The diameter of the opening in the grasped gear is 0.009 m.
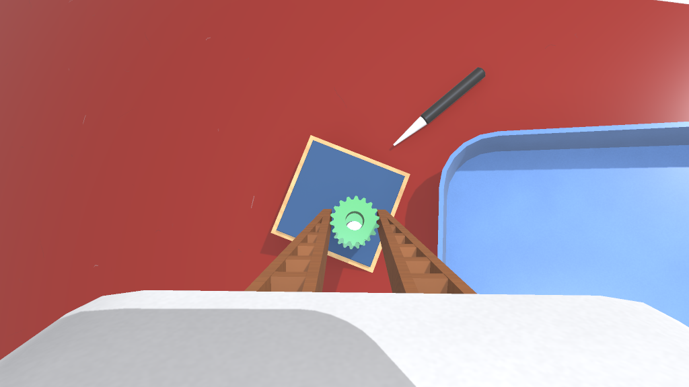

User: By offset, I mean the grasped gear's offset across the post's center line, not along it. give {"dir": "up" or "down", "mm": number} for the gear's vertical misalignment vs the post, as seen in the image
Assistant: {"dir": "up", "mm": 4}

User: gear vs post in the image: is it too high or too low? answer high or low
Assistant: high

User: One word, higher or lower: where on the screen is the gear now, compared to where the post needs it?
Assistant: higher
